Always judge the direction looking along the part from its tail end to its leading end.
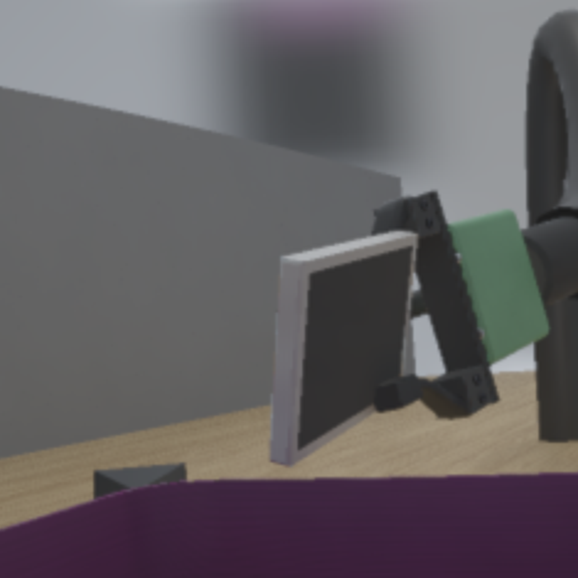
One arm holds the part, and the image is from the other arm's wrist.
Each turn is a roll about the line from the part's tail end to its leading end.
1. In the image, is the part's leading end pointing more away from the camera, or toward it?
toward
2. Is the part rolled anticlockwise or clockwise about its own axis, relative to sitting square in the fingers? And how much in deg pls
anticlockwise, 24°
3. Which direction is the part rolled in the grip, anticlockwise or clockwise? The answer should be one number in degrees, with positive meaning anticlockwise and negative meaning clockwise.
24
